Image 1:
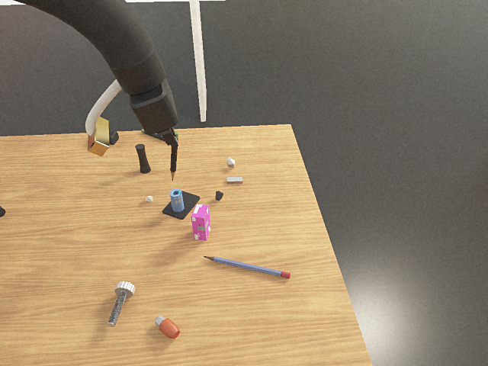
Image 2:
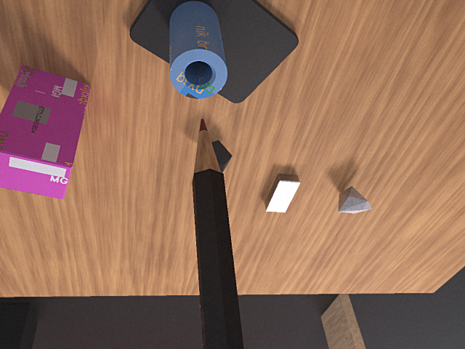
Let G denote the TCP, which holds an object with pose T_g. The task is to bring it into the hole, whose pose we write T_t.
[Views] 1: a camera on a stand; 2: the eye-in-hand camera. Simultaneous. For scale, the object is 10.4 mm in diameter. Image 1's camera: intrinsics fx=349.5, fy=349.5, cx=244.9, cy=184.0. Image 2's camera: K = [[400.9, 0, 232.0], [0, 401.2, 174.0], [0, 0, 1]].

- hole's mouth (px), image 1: (175, 192)
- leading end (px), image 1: (172, 180)
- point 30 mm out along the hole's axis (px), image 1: (173, 180)
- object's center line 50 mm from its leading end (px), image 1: (173, 158)
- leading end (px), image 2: (202, 119)
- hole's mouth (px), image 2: (198, 75)
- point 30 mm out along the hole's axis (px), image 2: (203, 125)
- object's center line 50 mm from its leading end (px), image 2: (215, 261)
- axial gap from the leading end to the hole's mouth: 29 mm
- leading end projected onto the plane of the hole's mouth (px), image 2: (198, 71)
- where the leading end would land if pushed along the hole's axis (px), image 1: (174, 192)

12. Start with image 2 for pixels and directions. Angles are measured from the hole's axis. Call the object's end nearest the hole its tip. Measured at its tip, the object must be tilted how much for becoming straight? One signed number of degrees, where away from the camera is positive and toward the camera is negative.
+10°

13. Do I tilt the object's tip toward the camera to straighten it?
No.

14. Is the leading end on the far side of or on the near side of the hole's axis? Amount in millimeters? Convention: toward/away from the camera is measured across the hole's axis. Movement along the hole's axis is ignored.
near side, 2 mm

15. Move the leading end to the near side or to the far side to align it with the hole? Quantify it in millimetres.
far side, 2 mm

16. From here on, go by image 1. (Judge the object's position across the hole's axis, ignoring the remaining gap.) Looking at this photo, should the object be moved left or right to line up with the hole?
It should be moved right.
